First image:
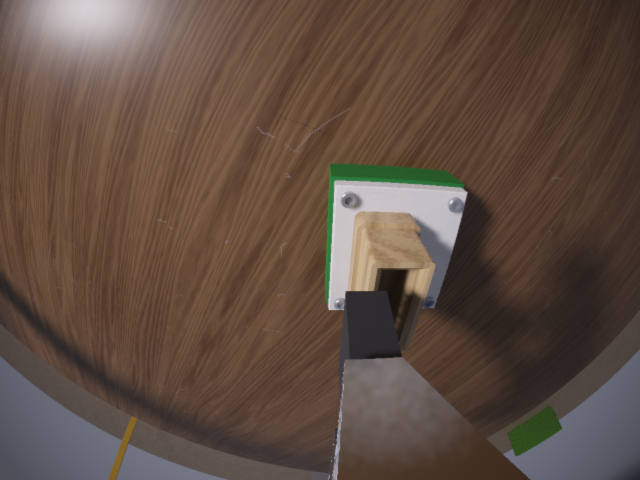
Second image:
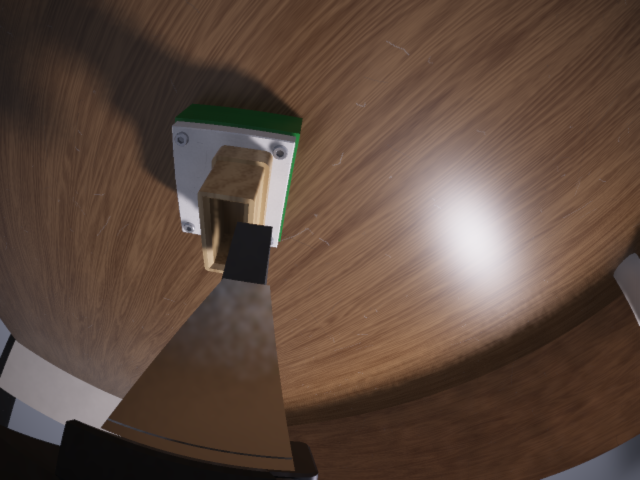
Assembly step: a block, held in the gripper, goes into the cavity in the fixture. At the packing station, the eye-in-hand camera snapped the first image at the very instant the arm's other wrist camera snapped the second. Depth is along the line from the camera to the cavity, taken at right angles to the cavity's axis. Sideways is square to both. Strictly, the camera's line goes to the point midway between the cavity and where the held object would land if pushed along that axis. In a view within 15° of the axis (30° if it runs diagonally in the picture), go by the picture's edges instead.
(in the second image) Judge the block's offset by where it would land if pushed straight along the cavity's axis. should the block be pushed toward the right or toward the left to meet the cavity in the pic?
toward the left

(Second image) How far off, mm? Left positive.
-12.3 mm

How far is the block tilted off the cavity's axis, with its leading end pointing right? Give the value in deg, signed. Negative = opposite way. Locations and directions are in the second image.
-1
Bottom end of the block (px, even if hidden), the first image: x=360, y=330
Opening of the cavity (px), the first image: x=393, y=314
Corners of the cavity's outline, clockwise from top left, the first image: x=382, y=273, x=422, y=272, x=400, y=345, x=367, y=346
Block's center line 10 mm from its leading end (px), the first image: x=362, y=354
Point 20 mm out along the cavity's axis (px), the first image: x=404, y=359
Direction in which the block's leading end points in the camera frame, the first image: [0.03, -0.48, 0.88]
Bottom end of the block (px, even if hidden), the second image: x=253, y=257
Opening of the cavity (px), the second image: x=225, y=240
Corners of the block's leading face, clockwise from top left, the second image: x=239, y=221, x=271, y=226, x=265, y=285, x=239, y=282
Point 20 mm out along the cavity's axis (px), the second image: x=213, y=279
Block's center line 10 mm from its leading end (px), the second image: x=249, y=278
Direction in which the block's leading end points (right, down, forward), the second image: [-0.02, -0.68, 0.73]
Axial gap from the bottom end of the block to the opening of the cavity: 0.71 cm
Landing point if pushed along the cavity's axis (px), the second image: x=256, y=244
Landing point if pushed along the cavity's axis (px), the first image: x=358, y=315
